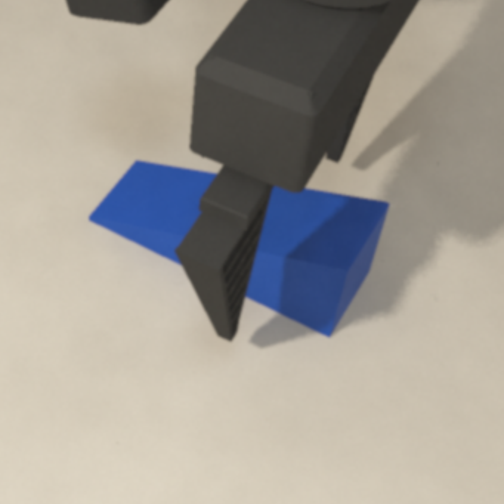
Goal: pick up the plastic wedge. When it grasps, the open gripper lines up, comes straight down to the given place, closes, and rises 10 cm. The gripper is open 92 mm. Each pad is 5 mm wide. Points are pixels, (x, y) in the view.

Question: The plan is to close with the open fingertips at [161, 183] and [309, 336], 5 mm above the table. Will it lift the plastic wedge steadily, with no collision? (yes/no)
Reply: no
